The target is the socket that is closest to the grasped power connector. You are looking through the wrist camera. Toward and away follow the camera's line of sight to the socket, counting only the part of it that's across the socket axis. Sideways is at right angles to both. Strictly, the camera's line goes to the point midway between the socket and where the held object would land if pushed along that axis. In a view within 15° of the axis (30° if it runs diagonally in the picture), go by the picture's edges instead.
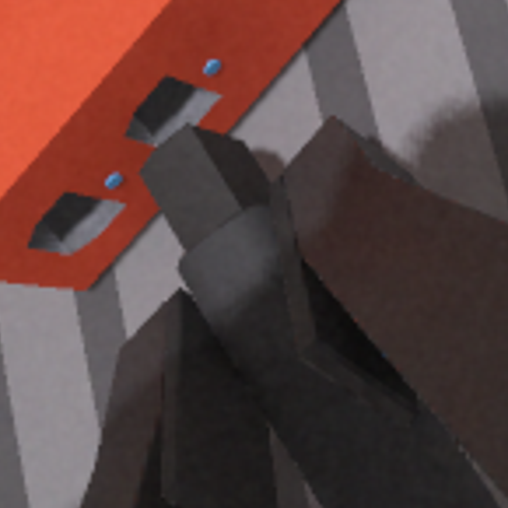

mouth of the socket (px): (169, 114)
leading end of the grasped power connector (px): (187, 153)
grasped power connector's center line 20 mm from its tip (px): (286, 313)
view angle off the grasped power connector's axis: 67°
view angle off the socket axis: 62°
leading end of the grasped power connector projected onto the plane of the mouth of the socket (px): (143, 106)
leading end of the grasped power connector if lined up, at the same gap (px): (212, 160)
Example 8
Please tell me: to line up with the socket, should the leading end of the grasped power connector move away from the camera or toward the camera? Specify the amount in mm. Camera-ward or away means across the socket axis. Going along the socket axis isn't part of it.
5.4 mm away
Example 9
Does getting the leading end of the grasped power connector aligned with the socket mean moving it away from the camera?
yes
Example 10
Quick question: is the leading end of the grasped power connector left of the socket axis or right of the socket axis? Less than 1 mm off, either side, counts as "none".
left
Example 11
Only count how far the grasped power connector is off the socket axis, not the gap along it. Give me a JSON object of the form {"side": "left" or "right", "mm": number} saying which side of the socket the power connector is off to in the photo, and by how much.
{"side": "left", "mm": 1.5}
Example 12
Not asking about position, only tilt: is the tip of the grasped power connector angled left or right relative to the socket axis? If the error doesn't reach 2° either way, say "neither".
right
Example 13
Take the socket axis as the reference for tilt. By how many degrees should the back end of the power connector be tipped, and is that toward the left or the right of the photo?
11°, toward the right.
